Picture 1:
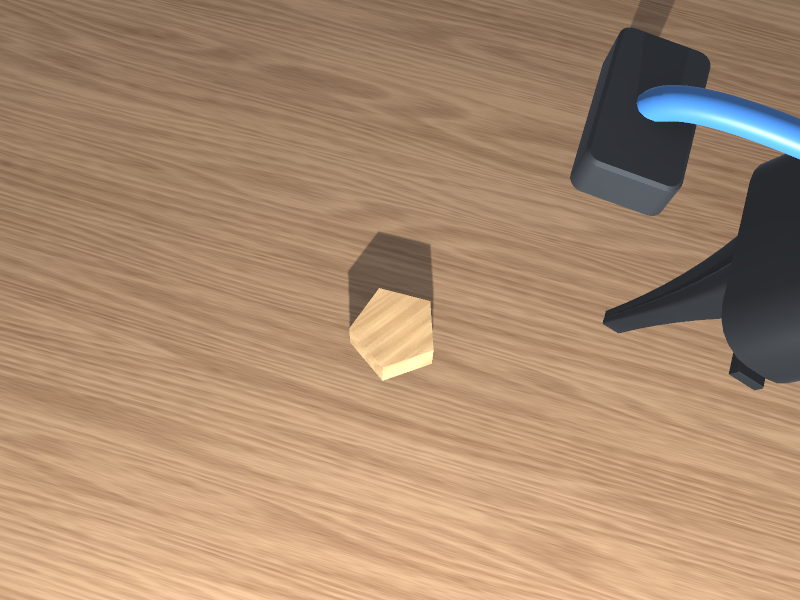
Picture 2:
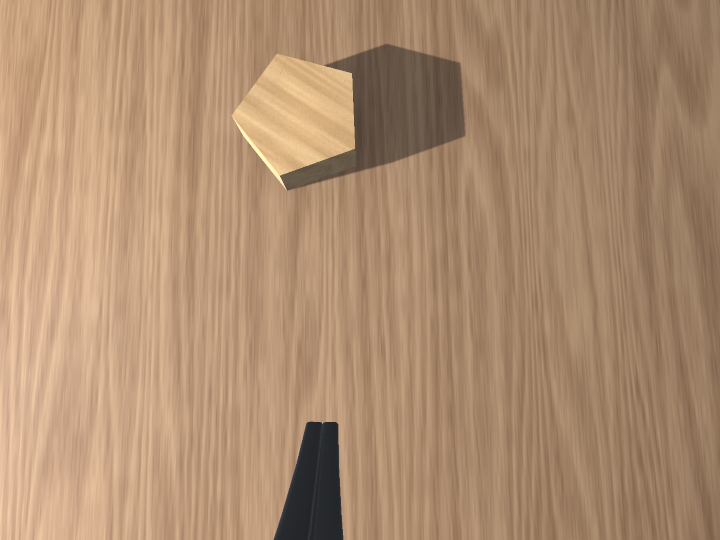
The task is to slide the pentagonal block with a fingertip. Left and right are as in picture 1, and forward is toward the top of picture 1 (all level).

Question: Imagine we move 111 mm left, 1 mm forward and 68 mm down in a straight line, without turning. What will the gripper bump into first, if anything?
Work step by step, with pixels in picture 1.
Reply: Path of the gripper's tip: (610, 322) to (399, 367)
Height above the table: 76 mm to 7 mm
After 109 mm, a finger hits the pentagonal block at (426, 352).
Answer: The pentagonal block
